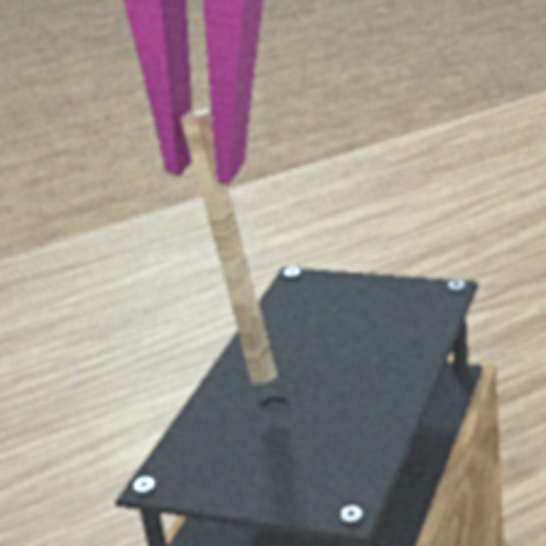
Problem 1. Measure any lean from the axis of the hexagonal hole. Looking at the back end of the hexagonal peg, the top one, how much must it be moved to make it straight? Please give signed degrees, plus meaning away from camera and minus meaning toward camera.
-9°
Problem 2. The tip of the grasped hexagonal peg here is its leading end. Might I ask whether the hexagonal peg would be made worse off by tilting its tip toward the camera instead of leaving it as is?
Yes
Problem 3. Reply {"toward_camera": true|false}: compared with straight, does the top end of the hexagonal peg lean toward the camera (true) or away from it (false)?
{"toward_camera": false}
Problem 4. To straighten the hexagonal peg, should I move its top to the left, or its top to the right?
Top to the right
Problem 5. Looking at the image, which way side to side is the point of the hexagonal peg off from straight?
Right
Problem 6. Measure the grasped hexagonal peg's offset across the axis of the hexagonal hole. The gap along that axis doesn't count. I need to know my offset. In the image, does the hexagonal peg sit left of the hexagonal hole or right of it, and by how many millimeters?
Left of it, 1.6 mm
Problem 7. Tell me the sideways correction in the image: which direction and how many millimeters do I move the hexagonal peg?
Right, 1.6 mm
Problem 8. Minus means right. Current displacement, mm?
1.6 mm
